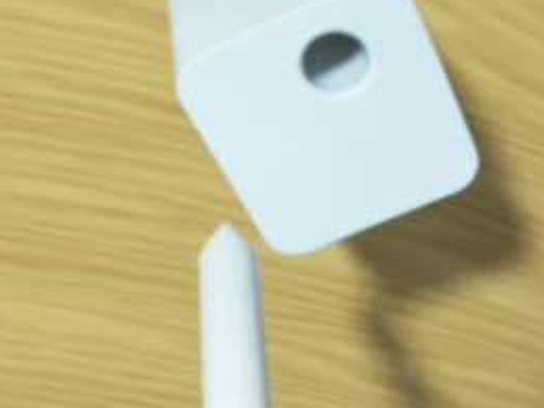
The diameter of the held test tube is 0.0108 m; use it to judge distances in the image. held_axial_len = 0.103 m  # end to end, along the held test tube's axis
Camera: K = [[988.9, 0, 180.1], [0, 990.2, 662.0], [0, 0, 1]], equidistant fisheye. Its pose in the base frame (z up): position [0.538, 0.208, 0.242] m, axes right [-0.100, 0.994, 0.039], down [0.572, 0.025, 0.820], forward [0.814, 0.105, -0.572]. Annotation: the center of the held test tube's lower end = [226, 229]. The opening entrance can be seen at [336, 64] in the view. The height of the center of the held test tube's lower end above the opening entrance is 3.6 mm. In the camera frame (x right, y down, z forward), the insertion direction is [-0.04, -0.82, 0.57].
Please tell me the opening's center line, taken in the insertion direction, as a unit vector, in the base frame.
[0.00, 0.00, -1.00]
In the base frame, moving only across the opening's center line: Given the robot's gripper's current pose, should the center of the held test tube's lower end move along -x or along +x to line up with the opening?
-x
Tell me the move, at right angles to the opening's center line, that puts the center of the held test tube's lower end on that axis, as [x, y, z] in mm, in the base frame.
[-35.3, 15.6, 0.0]
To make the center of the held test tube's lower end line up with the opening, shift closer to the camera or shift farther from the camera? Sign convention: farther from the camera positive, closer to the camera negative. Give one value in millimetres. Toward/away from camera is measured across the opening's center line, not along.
-26
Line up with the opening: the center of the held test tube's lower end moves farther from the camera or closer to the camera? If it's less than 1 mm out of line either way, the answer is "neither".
Closer
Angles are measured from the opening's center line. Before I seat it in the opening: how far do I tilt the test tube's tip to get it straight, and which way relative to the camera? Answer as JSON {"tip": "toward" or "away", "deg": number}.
{"tip": "away", "deg": 6.9}
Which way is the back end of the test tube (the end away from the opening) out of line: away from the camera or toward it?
Away from the camera
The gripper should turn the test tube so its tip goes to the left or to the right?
So the tip goes to the left.
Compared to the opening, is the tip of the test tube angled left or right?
Right.
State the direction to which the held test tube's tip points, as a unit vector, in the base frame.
[-0.14, 0.02, -0.99]
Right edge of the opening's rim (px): [370, 57]
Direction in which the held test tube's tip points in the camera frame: [-0.01, -0.89, 0.46]
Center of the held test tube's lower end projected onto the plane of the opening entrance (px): [224, 220]
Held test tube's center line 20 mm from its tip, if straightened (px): [234, 285]
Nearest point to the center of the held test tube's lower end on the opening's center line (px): [340, 71]
